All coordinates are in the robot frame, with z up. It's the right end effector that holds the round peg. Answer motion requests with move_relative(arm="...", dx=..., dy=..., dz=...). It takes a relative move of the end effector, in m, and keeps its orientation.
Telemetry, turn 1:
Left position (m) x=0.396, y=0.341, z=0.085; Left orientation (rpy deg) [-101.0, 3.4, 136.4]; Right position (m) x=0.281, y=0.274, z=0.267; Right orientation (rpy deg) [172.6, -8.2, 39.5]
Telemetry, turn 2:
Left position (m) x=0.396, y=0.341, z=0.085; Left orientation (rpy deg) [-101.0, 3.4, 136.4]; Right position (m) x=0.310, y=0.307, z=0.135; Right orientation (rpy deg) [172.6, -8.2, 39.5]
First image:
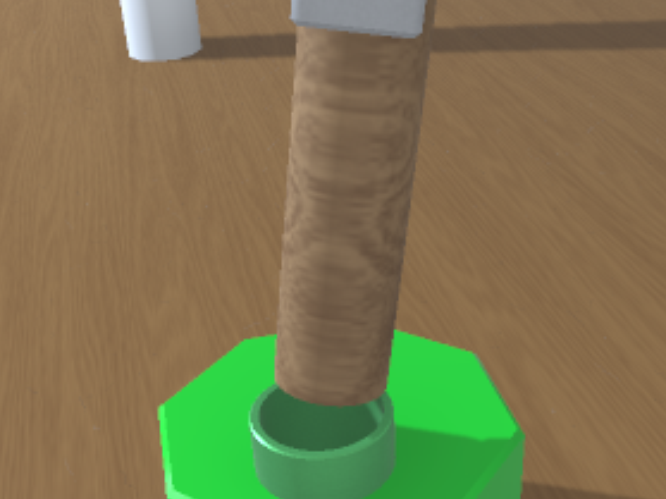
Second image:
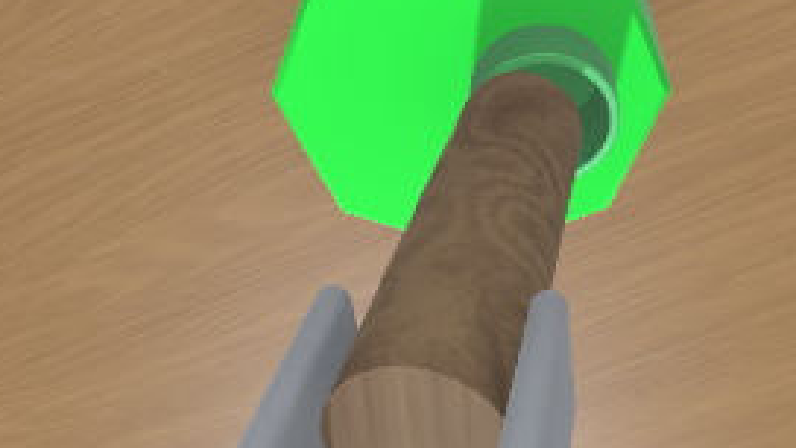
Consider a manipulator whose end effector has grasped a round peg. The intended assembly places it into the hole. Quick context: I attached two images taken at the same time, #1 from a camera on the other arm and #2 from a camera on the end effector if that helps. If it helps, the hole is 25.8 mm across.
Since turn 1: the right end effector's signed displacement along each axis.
x=0.029, y=0.033, z=-0.132
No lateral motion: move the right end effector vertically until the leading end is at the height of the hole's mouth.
move_relative(arm="right", dx=0.000, dy=0.000, dz=-0.005)
